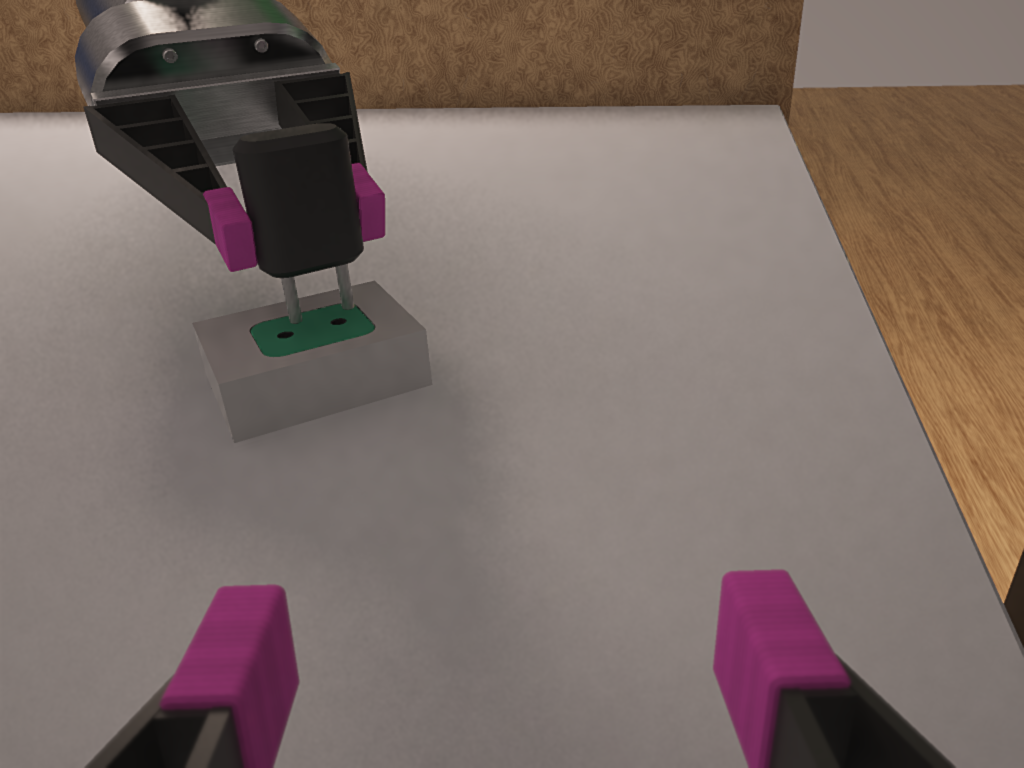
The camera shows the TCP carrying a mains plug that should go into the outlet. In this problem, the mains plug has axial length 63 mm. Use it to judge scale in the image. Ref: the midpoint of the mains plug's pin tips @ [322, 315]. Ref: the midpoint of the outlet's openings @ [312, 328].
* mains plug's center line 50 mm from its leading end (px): [296, 172]
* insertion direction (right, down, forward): [0.05, 0.87, 0.50]
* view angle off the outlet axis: 66 deg
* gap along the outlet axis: 3.5 mm
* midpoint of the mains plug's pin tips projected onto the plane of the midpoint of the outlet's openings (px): [324, 324]
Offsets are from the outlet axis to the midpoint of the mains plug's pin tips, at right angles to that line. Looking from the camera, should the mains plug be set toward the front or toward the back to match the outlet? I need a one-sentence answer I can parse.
It should be set toward the front.
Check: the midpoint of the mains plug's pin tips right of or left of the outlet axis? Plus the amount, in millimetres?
right, 4.4 mm
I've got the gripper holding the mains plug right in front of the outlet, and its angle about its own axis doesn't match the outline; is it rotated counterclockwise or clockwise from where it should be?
It's rotated 3° counterclockwise from where it should be.
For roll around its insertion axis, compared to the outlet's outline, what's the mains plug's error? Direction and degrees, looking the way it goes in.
Counterclockwise 3°
